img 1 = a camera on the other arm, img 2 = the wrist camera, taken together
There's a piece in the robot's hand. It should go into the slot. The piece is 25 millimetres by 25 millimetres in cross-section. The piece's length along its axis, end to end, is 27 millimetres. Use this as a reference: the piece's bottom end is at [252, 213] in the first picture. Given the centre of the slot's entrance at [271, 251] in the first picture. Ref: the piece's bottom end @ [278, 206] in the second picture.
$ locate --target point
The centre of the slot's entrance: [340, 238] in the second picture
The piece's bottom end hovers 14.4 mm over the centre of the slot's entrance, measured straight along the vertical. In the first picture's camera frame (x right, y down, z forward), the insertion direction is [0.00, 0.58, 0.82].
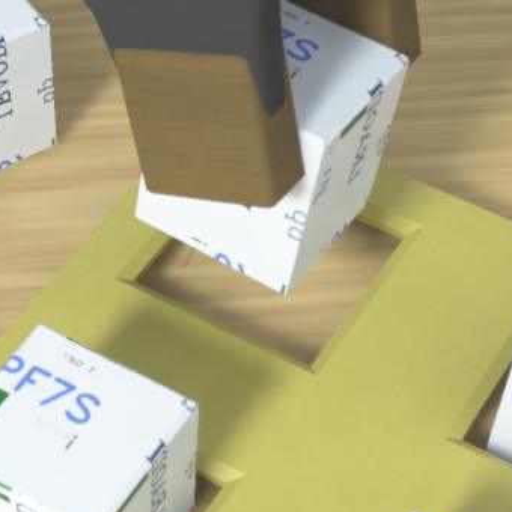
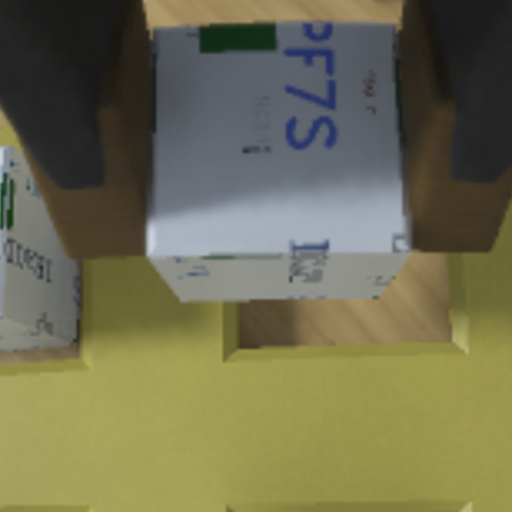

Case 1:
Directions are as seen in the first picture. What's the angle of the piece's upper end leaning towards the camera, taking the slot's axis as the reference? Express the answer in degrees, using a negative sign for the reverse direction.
-5.9
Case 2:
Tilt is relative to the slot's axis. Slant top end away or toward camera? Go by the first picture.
toward
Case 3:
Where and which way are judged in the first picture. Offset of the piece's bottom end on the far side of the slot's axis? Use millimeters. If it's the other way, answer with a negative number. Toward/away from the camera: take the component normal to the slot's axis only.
-6.1
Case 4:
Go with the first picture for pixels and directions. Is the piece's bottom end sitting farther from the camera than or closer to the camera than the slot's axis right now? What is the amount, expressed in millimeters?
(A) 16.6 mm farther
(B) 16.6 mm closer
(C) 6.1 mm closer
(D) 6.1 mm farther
C
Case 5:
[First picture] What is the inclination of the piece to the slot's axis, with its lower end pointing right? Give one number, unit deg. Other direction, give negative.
-6.0
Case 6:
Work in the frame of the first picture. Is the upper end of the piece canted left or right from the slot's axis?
right
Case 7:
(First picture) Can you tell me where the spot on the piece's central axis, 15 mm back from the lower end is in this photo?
[270, 132]
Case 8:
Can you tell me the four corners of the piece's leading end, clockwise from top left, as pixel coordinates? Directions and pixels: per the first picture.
[142, 220], [224, 141], [358, 207], [282, 293]
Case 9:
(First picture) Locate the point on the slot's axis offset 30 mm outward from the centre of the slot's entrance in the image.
[286, 106]
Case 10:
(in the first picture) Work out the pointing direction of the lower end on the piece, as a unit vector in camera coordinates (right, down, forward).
[-0.11, 0.65, 0.76]
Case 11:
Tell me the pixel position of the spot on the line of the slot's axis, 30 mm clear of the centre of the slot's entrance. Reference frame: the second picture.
[321, 160]
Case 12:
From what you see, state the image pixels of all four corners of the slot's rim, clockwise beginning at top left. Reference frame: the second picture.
[233, 149], [439, 137], [453, 340], [236, 347]
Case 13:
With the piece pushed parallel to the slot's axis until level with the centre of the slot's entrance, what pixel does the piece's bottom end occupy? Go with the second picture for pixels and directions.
[292, 238]
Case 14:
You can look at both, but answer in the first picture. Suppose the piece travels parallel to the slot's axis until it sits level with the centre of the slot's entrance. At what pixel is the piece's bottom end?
[246, 279]
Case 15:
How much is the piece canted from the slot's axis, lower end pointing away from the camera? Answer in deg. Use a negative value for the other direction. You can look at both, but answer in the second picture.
4.9
